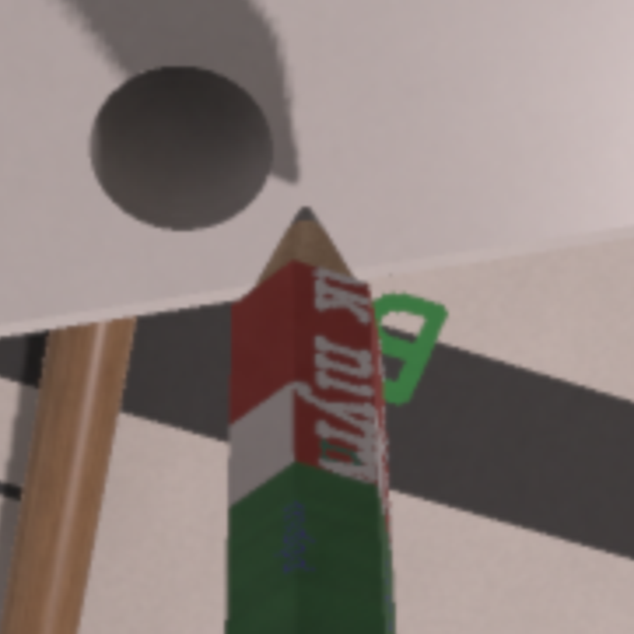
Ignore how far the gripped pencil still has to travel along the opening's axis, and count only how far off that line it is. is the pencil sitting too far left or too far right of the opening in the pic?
too far right

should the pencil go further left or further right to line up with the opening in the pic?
further left

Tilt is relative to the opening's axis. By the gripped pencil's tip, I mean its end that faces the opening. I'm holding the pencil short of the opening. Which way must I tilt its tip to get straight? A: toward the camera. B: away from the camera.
B

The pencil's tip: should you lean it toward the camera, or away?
away

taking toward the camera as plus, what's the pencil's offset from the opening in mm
-2.9 mm

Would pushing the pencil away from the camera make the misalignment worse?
Yes

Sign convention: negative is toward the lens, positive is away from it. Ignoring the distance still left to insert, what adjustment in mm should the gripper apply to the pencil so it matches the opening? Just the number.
-2.9
